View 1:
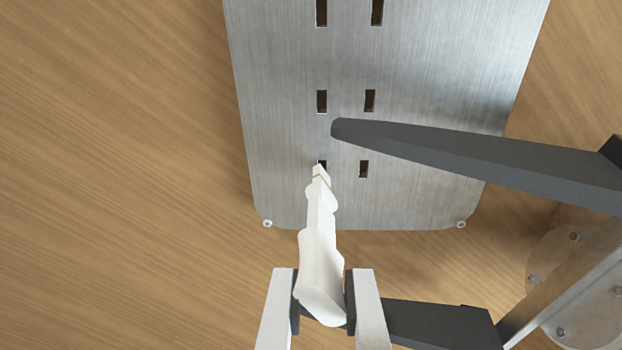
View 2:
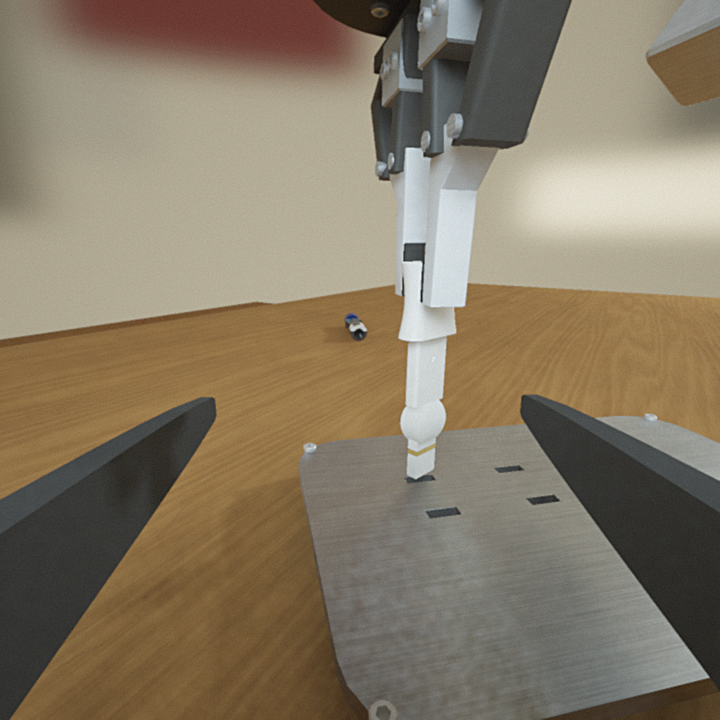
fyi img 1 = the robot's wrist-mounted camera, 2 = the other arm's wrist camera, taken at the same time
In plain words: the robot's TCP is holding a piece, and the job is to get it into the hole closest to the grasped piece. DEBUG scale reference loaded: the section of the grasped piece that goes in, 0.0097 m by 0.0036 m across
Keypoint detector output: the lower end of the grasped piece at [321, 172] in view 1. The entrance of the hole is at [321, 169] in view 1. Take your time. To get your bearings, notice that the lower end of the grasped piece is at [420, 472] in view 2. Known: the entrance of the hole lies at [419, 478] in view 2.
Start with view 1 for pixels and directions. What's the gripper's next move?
Roll the piece 31° clockwise, as seen from its tail end. Then push it straight in.
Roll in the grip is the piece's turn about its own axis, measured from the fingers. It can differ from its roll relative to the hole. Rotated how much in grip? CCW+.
+31°
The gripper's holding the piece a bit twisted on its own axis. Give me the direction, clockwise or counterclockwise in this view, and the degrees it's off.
Counterclockwise, 31°
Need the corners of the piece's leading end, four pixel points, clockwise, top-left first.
[313, 166], [319, 163], [330, 177], [323, 180]
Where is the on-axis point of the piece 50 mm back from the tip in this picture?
[321, 256]
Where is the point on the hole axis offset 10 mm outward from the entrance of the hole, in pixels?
[321, 182]
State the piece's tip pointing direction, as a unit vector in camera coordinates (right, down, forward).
[0.03, -0.57, 0.82]
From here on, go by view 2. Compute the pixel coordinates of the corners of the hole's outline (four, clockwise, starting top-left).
[403, 477], [431, 474], [436, 480], [407, 483]
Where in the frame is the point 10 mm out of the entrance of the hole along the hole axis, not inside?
[421, 451]
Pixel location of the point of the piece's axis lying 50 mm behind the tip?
[428, 324]
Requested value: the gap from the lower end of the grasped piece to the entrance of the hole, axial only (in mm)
2.3 mm
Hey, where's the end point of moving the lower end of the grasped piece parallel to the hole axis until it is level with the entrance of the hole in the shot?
[420, 478]
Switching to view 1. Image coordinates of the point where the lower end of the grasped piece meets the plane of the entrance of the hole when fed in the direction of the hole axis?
[321, 169]
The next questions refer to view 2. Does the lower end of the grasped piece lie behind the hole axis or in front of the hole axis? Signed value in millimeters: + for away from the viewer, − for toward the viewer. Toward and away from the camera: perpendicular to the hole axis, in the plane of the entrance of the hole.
0.1
